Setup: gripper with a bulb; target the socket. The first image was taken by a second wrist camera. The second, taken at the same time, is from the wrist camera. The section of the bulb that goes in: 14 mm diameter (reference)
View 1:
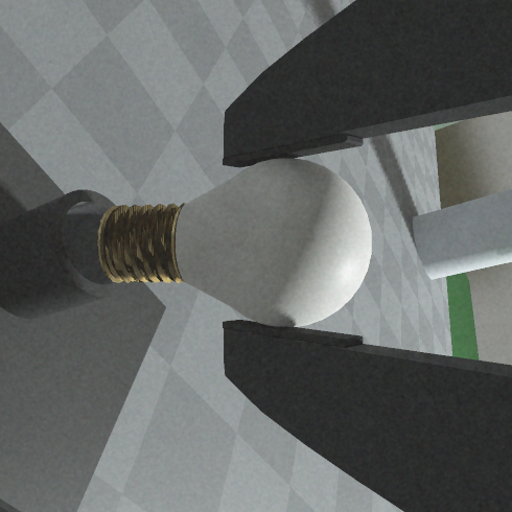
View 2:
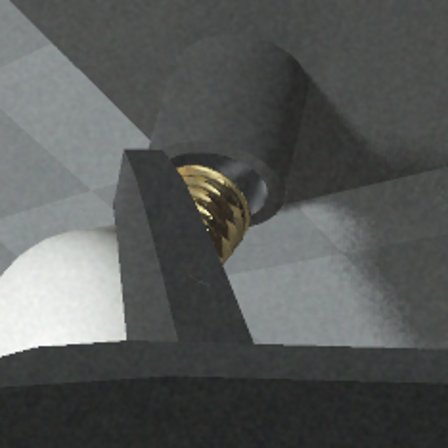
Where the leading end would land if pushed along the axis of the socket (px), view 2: (211, 182)
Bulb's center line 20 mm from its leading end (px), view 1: (223, 243)
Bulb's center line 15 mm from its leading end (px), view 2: (154, 267)

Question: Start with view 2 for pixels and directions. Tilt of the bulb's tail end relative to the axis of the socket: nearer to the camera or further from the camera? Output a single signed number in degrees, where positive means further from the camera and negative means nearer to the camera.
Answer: -15
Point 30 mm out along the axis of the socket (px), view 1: (234, 191)
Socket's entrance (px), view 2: (211, 187)
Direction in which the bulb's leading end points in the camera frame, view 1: [-0.98, 0.00, 0.21]
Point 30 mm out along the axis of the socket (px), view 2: (162, 374)
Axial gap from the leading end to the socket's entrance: 3.9 mm
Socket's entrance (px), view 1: (97, 242)

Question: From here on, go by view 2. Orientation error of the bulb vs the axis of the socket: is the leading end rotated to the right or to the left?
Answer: Right
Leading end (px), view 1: (115, 243)
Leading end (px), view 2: (205, 204)
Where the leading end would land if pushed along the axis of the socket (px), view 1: (99, 249)

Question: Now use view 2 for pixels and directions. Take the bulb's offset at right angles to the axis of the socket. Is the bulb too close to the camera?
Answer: Yes.

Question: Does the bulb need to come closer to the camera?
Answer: No.
